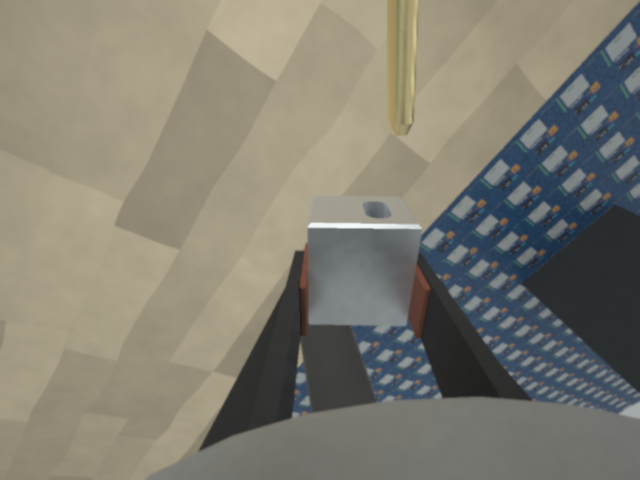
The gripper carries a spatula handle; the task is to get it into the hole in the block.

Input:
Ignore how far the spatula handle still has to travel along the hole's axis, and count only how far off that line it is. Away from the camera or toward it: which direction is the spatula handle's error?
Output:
Away from the camera.
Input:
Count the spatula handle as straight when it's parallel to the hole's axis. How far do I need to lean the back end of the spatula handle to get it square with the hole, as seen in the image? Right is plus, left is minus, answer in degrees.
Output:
5°
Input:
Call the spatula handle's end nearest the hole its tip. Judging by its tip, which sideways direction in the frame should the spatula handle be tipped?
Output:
Left
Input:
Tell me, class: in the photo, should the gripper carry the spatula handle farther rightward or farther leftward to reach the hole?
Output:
It should carry it farther leftward.
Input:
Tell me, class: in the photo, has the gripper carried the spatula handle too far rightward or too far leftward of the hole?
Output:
It has carried it too far rightward.
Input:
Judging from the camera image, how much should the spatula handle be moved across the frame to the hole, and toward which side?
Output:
4.8 mm toward the left
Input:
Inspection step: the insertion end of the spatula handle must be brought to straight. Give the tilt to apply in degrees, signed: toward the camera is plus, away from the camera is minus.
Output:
9°
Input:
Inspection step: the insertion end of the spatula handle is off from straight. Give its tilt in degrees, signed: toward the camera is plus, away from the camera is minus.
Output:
-9°
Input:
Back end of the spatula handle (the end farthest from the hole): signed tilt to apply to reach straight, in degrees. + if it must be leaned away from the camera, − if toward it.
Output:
9°
